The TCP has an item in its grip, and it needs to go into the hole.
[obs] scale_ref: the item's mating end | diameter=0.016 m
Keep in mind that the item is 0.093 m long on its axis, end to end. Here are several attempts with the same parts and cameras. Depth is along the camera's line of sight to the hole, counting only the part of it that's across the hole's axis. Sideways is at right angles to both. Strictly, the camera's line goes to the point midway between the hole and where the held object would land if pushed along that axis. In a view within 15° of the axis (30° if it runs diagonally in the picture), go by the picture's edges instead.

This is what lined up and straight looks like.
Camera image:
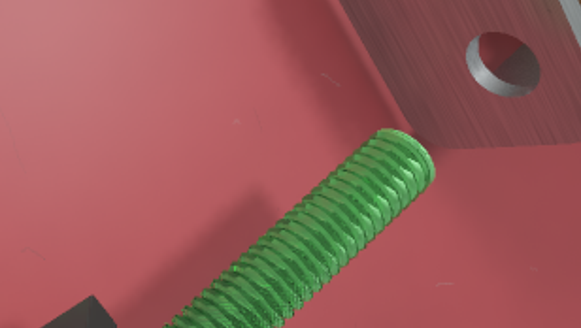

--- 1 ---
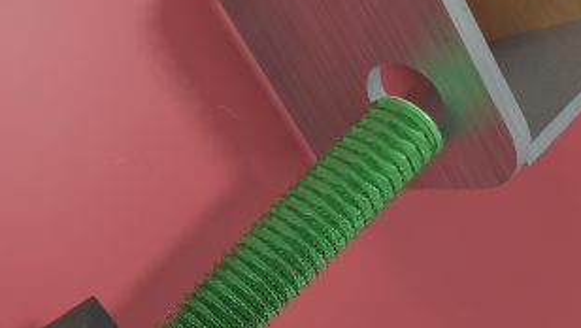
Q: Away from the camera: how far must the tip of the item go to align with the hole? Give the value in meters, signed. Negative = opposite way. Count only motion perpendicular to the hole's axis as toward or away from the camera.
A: -0.0022
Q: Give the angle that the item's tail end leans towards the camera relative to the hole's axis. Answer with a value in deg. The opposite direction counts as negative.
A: -11
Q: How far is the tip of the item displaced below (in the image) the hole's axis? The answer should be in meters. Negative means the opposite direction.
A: 0.0039
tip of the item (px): (408, 124)

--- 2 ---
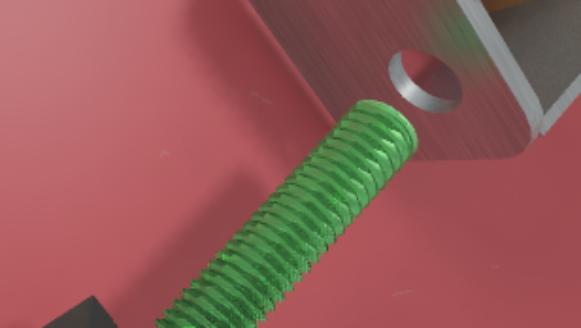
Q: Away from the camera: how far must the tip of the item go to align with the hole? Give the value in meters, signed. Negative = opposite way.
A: -0.0002
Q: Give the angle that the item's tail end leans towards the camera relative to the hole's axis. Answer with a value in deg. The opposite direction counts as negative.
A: 0
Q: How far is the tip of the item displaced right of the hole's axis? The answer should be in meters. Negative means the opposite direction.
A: 0.0003
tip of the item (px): (385, 127)

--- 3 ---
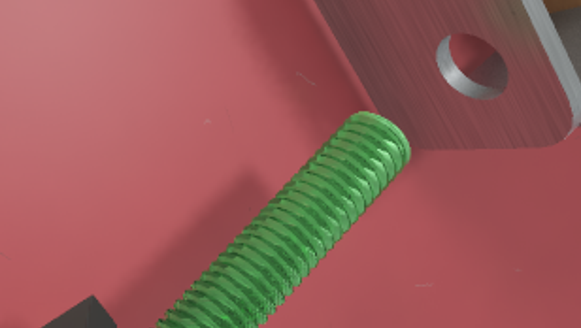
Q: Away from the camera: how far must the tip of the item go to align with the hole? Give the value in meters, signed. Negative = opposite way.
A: -0.0030
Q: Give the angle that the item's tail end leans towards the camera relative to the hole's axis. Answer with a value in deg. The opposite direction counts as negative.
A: 3
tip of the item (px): (378, 139)

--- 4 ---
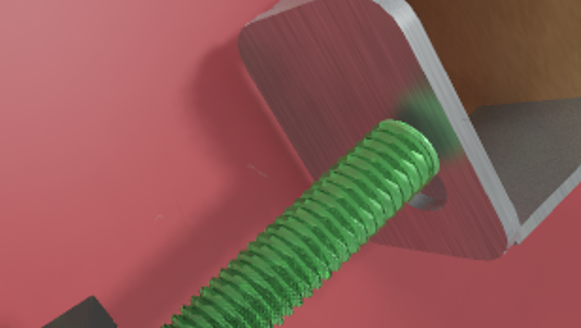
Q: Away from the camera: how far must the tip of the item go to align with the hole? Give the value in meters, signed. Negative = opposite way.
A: 0.0114
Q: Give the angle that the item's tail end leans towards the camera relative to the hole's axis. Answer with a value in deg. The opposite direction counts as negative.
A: -3
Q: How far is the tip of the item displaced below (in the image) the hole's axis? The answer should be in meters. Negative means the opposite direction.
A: -0.0057
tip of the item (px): (407, 148)

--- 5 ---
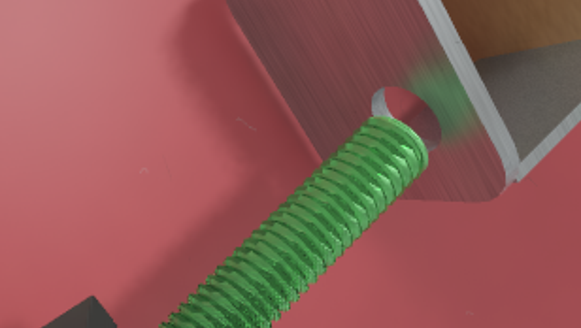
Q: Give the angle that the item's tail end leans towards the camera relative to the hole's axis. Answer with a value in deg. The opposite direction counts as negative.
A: -1
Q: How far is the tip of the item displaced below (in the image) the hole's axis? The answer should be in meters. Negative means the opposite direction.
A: 0.0024
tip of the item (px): (396, 143)

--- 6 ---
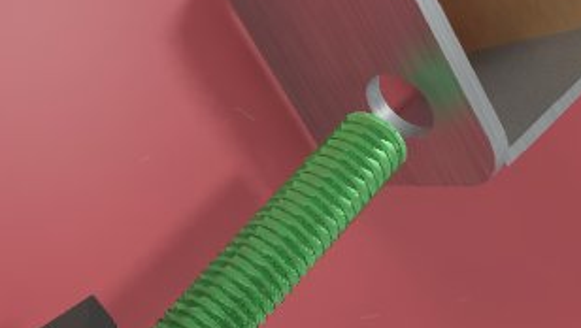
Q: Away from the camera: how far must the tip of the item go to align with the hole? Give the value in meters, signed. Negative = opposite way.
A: -0.0012
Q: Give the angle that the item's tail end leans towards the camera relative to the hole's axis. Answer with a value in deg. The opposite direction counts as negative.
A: 2
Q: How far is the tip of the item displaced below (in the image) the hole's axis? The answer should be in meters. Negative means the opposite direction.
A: 0.0016
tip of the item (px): (374, 139)

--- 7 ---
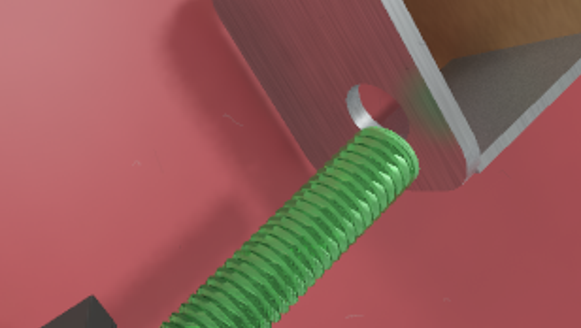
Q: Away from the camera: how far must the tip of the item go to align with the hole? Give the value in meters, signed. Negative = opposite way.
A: 0.0045
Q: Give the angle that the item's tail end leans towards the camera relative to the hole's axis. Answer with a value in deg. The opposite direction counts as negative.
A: 3
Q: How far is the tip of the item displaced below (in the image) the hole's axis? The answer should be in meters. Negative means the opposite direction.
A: 0.0078
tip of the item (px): (387, 154)
